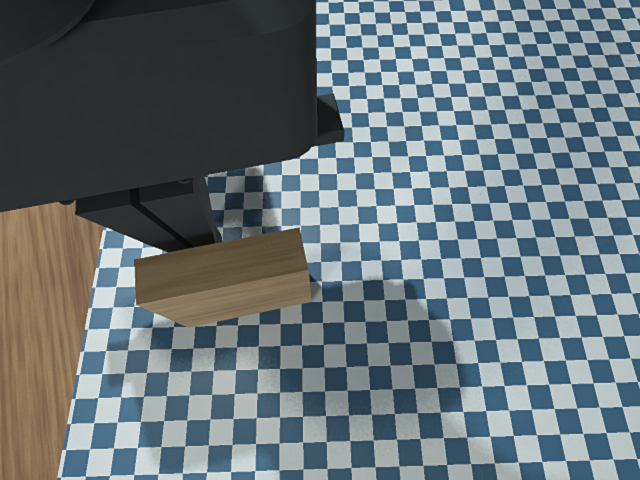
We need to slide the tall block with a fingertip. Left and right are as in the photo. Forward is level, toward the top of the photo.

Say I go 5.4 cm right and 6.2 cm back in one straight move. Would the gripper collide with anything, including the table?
Yes
